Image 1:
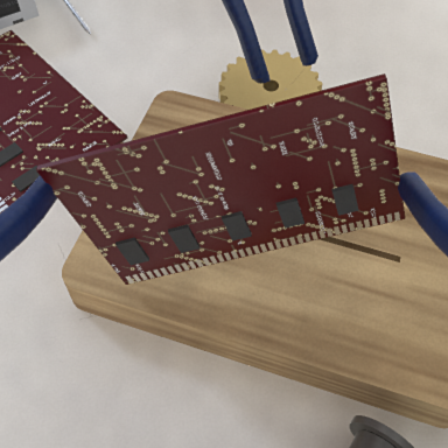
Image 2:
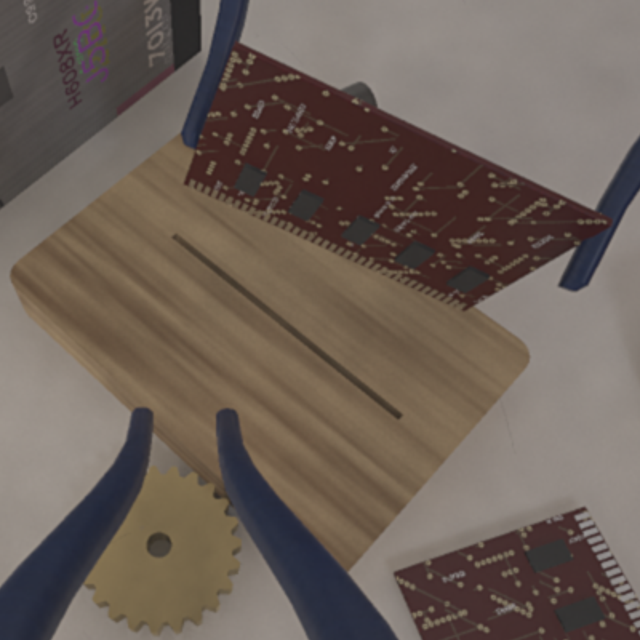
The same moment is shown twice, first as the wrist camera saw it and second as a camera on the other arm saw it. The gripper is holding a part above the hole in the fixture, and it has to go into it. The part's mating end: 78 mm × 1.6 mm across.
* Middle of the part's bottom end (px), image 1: (261, 250)
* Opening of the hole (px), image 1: (271, 223)
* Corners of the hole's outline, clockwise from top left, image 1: (157, 187), (396, 255), (395, 261), (154, 192)
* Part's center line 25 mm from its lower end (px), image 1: (237, 196)
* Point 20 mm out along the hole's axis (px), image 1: (275, 186)
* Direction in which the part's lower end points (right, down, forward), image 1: [0.26, 0.66, 0.70]
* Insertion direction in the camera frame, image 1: [-0.02, 0.63, 0.78]
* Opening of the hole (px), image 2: (279, 320)
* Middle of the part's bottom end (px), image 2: (326, 246)
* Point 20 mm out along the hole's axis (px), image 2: (286, 278)
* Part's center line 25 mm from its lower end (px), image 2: (368, 200)
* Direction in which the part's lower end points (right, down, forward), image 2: [-0.19, 0.24, 0.95]
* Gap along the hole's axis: 1.4 cm
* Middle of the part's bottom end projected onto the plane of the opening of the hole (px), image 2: (319, 276)
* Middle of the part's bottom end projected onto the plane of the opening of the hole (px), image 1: (259, 273)
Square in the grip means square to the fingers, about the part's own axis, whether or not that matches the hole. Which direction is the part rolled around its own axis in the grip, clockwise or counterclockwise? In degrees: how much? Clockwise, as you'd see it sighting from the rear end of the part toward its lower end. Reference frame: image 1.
6° counterclockwise
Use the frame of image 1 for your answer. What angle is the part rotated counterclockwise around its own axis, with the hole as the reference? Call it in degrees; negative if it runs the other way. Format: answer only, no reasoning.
24
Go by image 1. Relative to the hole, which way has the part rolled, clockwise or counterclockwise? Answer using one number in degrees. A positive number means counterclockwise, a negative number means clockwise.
24
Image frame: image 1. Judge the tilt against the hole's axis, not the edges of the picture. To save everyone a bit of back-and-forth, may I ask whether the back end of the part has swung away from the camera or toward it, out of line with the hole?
Away
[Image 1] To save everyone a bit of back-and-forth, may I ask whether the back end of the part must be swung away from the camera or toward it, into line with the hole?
Toward
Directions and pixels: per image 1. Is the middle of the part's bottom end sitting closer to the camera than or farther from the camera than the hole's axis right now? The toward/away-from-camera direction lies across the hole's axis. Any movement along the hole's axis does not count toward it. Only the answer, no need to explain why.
Closer
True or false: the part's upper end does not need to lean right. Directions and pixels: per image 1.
false
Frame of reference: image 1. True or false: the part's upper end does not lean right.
true
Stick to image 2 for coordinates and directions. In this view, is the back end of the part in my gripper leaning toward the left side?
No
